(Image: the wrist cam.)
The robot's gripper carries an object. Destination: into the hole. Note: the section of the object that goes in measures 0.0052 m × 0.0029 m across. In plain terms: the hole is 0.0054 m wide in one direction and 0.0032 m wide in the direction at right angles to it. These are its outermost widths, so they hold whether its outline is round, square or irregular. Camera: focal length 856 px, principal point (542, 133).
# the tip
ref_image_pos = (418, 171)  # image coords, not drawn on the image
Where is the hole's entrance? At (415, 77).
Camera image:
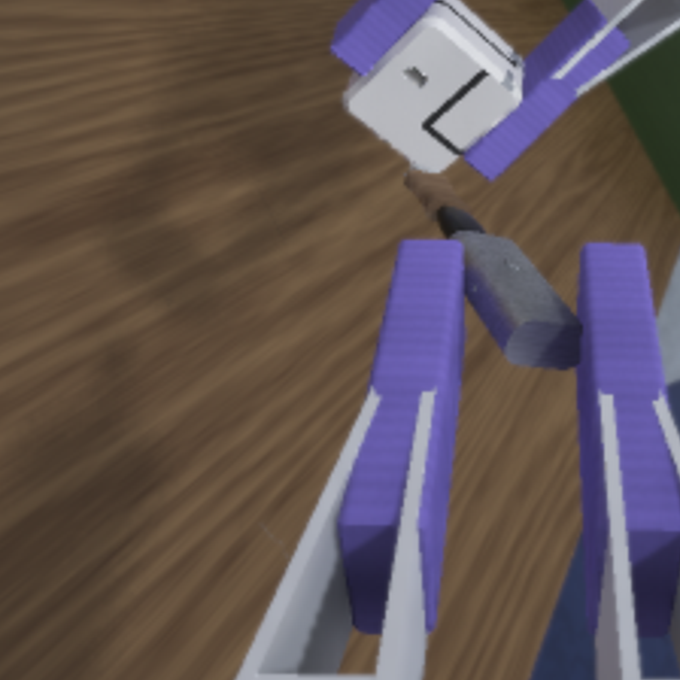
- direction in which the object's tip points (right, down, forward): [-0.42, -0.36, 0.83]
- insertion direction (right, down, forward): [0.00, -0.53, 0.85]
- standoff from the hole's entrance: 27.7 mm
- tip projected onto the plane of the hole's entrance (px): (434, 98)
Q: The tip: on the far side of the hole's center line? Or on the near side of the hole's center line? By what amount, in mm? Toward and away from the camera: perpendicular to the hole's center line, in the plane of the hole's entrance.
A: far side, 4.0 mm
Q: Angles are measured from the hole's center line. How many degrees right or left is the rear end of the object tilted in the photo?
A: 21.7° right.
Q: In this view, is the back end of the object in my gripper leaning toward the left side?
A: No
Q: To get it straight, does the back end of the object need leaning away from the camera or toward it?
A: Away from the camera
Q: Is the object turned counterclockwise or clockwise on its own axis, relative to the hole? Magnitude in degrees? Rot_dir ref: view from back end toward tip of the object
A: Unclear from this view: probably between 2.0 degrees counterclockwise and 36.0 degrees counterclockwise. I'd look again from closer, or from another side.
